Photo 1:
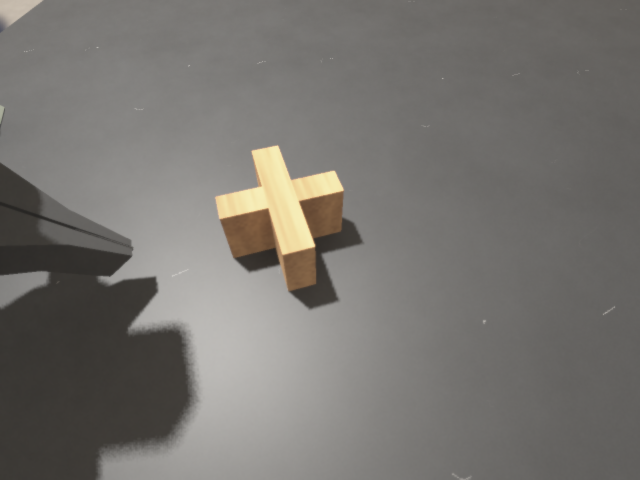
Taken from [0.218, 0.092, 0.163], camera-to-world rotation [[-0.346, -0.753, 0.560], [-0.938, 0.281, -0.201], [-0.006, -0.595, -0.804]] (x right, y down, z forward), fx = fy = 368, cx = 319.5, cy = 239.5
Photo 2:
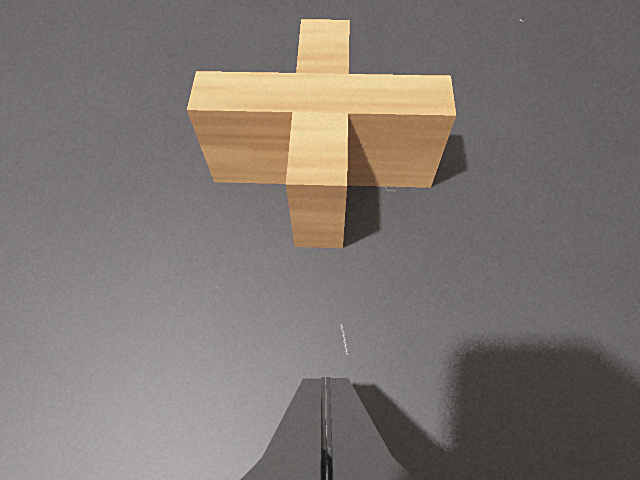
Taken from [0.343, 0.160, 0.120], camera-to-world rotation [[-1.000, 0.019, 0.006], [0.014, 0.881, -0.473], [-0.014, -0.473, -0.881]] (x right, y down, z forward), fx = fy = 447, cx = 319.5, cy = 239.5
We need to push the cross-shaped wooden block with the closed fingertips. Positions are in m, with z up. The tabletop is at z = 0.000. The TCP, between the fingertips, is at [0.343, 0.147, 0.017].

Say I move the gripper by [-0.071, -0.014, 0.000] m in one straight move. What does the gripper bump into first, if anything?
Nothing

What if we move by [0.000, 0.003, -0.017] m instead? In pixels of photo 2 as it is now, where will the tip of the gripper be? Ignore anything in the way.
[326, 437]
